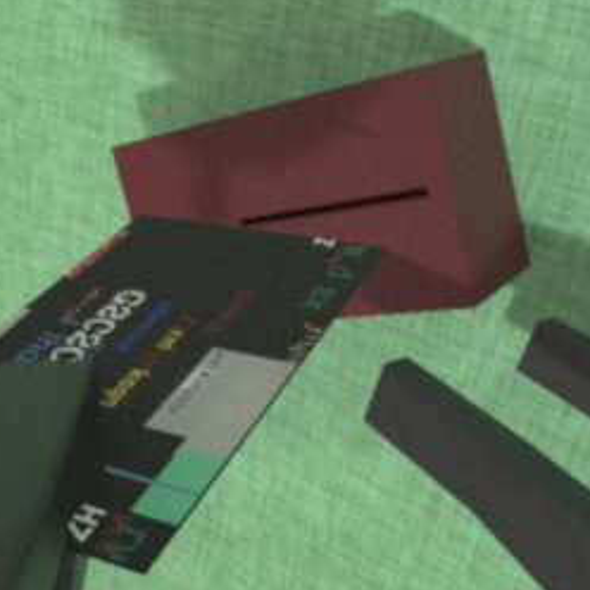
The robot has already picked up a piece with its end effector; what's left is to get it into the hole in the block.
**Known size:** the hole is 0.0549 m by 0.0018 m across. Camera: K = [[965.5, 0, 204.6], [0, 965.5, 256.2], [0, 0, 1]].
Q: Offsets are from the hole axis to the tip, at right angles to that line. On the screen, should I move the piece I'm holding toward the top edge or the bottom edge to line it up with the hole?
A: bottom

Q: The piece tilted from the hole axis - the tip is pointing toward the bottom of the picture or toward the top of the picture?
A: up

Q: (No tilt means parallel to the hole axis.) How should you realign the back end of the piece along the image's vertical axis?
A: Tilt it up

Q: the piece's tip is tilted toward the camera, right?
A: no

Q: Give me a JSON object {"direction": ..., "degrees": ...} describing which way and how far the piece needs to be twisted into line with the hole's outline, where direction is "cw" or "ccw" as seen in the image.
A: {"direction": "ccw", "degrees": 17}

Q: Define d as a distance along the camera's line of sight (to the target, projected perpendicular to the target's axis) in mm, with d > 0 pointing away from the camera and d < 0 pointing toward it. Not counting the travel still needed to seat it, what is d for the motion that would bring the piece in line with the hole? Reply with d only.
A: 15

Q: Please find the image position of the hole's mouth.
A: x=325, y=209

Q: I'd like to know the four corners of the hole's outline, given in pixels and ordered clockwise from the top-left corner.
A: x=239, y=220, x=422, y=189, x=424, y=196, x=240, y=226

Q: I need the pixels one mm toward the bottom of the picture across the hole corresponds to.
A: 4.1

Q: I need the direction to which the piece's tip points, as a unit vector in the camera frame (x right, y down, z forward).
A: [0.47, -0.46, 0.75]

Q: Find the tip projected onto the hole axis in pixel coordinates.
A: x=208, y=262

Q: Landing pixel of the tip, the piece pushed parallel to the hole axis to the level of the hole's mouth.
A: x=369, y=180
